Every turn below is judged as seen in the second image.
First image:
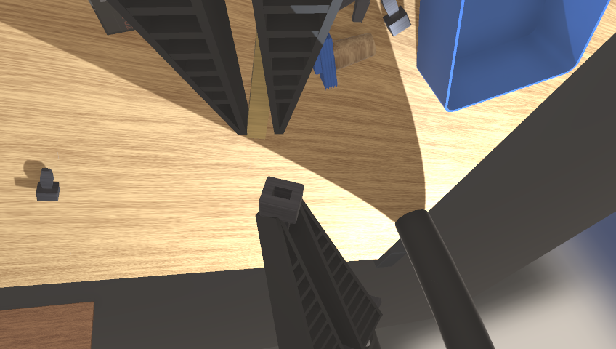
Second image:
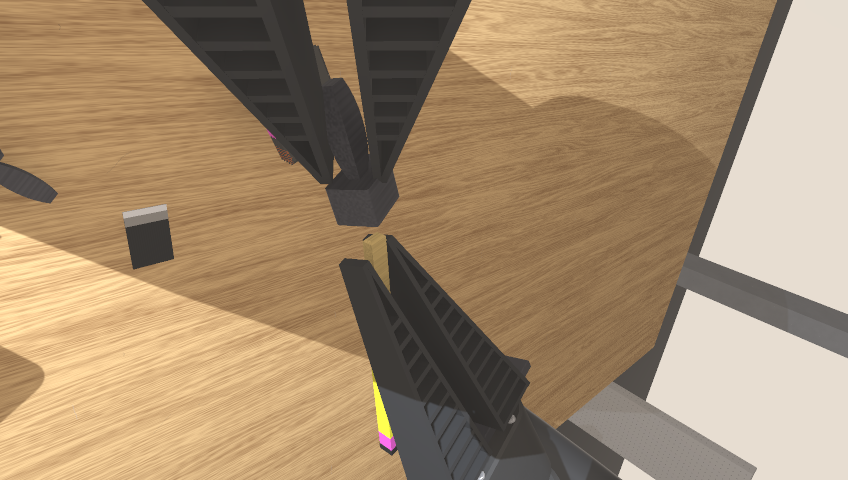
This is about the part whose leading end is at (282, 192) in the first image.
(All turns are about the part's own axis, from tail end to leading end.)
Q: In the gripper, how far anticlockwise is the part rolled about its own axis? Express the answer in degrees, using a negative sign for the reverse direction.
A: -22

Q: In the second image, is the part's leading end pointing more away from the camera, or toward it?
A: away
